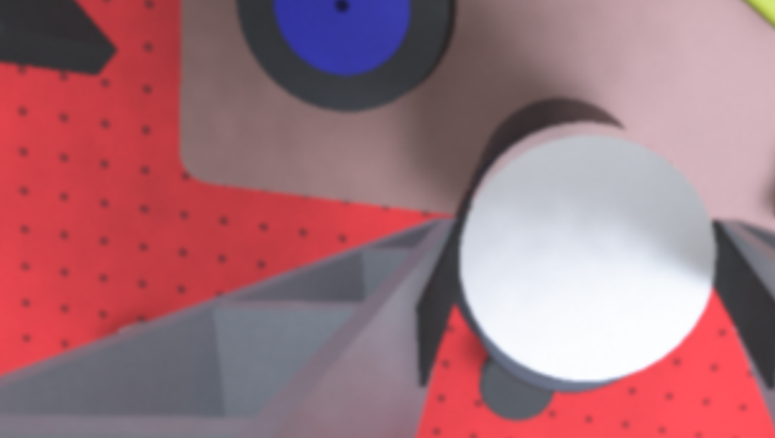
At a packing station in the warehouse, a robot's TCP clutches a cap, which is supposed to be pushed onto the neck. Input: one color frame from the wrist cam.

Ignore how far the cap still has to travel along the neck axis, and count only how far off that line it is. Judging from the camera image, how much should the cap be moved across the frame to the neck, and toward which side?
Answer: 3.3 mm toward the left

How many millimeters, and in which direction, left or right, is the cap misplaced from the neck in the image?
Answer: 3.3 mm, right

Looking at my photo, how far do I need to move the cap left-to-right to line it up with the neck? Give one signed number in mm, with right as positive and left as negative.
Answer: -3.3 mm

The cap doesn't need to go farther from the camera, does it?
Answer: Yes, it does.

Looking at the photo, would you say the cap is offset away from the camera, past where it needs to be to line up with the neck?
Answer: No
